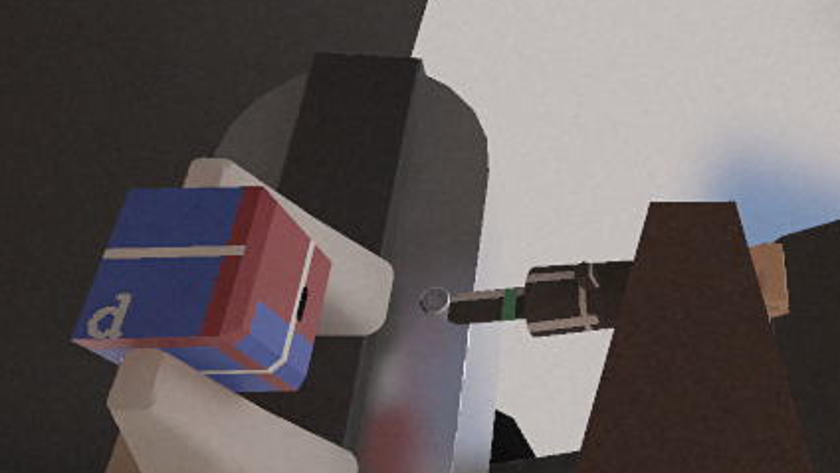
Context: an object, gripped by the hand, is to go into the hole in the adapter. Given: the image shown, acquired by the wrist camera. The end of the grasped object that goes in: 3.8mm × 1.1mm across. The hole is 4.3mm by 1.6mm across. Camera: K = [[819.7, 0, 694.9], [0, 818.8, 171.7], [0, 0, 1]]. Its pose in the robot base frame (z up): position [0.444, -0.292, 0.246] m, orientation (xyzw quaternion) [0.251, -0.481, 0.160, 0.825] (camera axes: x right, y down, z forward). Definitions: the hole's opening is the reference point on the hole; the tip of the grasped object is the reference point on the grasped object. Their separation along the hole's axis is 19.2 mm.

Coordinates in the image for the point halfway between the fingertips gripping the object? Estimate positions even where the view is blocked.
(693, 253)
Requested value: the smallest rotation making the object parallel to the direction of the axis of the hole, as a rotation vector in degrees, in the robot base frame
[0, -9, 0]
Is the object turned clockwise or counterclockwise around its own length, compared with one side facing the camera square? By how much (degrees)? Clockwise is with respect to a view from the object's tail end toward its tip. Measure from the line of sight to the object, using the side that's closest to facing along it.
clockwise, 28°
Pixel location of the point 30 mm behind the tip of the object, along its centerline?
(720, 284)
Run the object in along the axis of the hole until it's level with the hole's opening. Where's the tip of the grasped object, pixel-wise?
(275, 314)
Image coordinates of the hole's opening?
(302, 303)
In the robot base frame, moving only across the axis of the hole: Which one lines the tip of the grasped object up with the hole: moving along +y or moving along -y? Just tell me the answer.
-y
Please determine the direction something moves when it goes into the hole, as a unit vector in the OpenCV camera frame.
[-1.00, 0.02, -0.01]
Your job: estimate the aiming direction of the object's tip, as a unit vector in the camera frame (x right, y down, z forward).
[-0.99, 0.11, 0.13]
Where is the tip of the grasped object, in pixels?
(450, 309)
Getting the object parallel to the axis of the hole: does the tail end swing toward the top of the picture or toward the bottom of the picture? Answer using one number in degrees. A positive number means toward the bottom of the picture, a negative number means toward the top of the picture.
4
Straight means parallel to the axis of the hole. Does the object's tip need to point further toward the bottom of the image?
No
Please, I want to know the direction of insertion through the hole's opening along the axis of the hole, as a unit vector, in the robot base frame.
[-0.49, 0.00, -0.87]
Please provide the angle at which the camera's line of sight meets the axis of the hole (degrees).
65°
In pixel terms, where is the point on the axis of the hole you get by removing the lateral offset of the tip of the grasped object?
(465, 299)
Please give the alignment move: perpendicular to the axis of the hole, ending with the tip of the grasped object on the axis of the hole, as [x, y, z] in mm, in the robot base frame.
[-4.3, -3.6, 2.5]
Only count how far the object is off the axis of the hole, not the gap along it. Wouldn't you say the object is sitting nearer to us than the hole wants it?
Yes
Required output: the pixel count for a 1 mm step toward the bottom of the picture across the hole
8.6
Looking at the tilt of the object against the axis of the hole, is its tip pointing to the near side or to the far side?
far side
